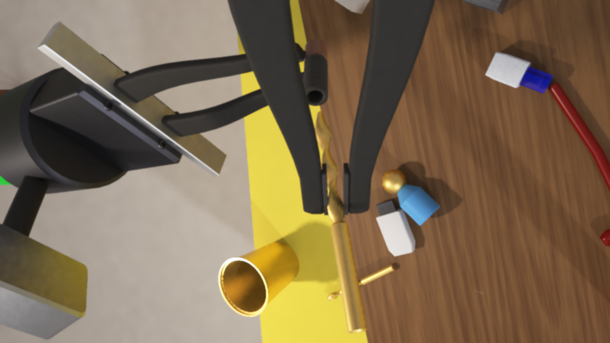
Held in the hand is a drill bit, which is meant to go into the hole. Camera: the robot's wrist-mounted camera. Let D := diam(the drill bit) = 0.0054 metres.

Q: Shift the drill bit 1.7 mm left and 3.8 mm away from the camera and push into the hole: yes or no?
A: No. That move goes the wrong way. Tilt the drill bit's tail end 8.9° left and 16.8° toward the camera, pivoting on its leading end. Shift the drill bit 1.7 mm left and 3.8 mm toward the camera. Then push it straight in.

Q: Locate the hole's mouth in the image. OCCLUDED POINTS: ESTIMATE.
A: (315, 97)

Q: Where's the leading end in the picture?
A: (320, 115)

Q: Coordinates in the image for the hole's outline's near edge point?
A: (315, 90)

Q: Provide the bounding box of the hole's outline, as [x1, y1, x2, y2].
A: [307, 91, 323, 103]

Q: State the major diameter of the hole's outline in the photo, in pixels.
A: 16

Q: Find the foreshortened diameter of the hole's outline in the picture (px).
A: 12

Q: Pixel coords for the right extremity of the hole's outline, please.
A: (323, 97)

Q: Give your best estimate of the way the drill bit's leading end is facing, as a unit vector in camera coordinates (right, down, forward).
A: [-0.14, -0.91, 0.40]

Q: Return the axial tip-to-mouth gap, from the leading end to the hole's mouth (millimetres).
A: 4.8

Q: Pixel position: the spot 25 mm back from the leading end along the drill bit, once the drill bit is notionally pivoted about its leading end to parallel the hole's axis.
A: (319, 170)

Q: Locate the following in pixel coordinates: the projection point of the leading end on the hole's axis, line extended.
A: (315, 106)

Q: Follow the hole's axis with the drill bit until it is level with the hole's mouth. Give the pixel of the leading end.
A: (320, 105)
